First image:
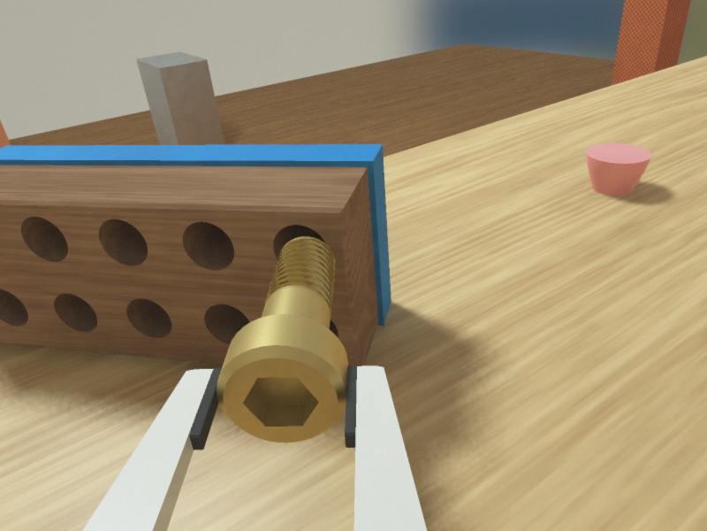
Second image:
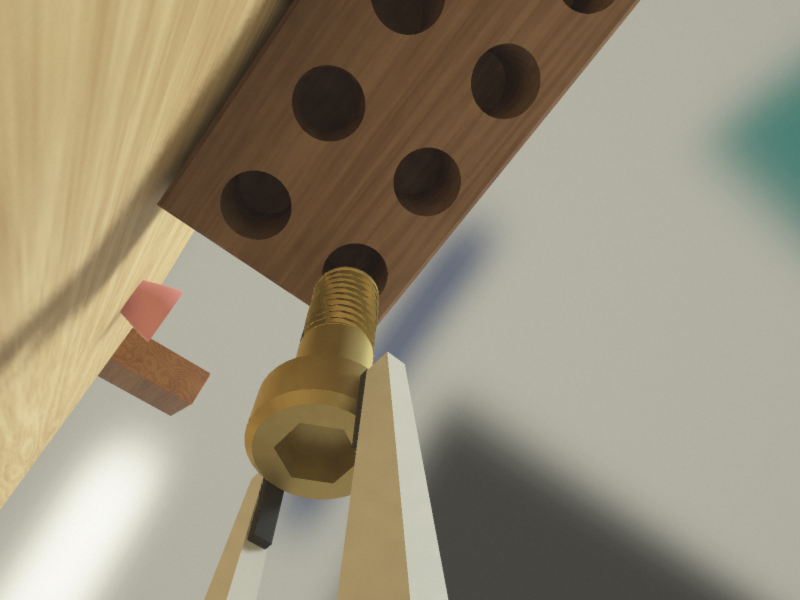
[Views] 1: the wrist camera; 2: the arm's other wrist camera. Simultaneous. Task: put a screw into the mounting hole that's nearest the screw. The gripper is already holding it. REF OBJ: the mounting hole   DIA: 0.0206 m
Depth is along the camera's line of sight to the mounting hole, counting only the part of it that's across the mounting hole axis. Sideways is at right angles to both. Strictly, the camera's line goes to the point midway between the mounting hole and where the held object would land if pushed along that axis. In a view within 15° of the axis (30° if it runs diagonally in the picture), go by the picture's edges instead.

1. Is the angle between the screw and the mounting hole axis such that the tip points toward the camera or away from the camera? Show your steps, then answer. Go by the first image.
Tip at (307, 260)
50 mm back along its center line: (289, 354)
If it were straight, that would be at (250, 355)
The difference has a component of 16.9 px toward the camera
At about 2.69 px/mm, that's 16.9 / 2.69 = 6.3 mm
Its back end leans asin(6.3 / 50) = 7° that way, so its tip points away from the camera
Final answer: away

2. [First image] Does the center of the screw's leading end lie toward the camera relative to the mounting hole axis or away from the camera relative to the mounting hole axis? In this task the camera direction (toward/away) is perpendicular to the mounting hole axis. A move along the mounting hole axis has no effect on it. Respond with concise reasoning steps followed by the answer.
The first image: tip at (307, 260), mounting hole at (300, 250)
The second image: tip at (347, 294), mounting hole at (355, 275)
Let g be the gap along the axis, d the offset away from the first image's camera, and s the offset to the right in the first image
s ≈ 3.8 mm
In the first image it looks 1.7 mm out along the axis: 0.58 g + 0.82 d - 0.01 s = 1.7
In the second image it looks 5.4 mm out along the axis: 0.31 g - 0.93 d + 0.2 s = 5.4
Solving: g = 6.8 mm, d = -2.7 mm
Final answer: toward

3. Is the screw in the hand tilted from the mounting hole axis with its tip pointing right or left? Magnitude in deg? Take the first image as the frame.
10° left

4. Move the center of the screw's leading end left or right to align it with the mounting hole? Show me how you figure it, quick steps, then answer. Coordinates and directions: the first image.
Tip at (307, 260), mounting hole at (300, 250)
Gap along the axis ≈ 6.9 mm
Pushed straight in, it lands at (312, 251)
Its miss has a component of 10.6 px right
Scale that way ≈ 2.83 px/mm
Offset = 10.6 / 2.83 = 3.7 mm
Final answer: left
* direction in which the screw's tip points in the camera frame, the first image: [0.01, -0.51, 0.86]
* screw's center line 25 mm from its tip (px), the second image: (338, 340)
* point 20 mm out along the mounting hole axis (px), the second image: (357, 296)
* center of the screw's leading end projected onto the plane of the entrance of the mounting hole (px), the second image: (346, 286)

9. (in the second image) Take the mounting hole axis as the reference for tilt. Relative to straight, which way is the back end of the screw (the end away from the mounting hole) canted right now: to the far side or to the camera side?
Far side

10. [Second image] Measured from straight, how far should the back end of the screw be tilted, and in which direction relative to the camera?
9°, toward the camera
